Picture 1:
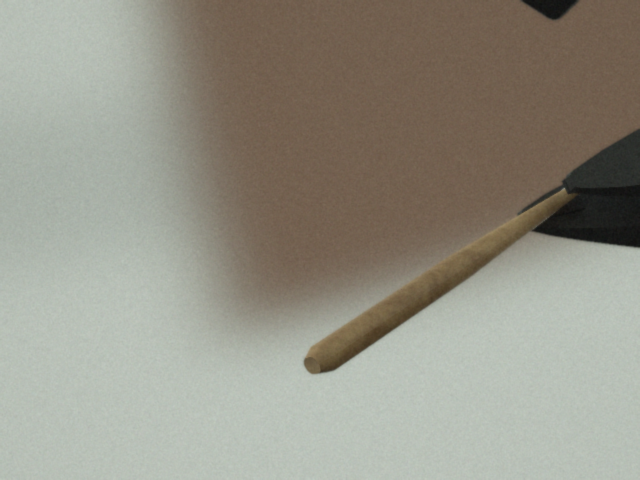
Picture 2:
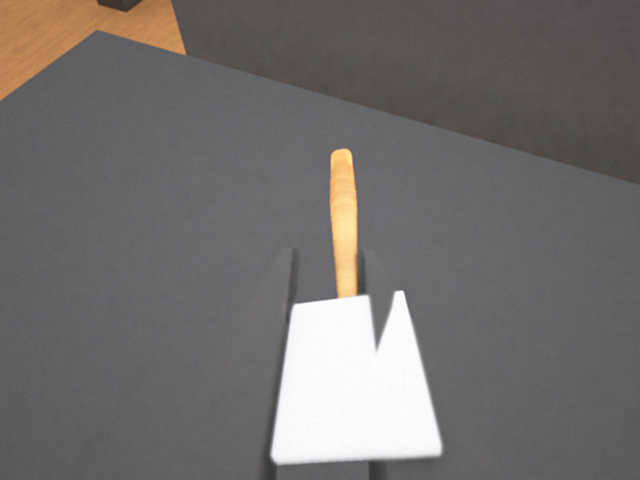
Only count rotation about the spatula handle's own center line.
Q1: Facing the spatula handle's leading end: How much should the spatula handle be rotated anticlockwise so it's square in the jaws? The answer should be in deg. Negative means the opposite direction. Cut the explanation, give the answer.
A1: +12

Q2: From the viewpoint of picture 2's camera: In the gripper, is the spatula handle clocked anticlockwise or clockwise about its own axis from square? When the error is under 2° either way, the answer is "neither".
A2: anticlockwise

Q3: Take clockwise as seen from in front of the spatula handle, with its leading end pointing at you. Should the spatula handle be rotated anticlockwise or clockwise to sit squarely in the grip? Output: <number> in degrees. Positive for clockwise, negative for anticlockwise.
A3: -12
